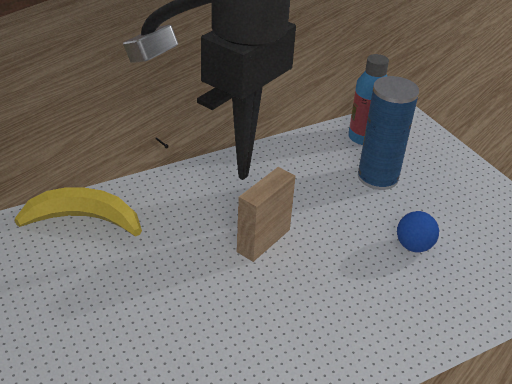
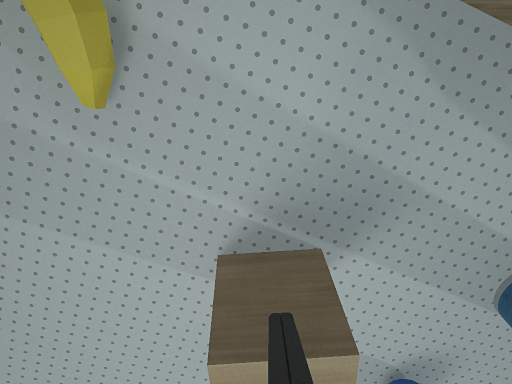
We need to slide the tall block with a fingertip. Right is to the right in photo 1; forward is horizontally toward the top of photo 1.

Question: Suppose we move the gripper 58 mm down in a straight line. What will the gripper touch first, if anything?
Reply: Nothing
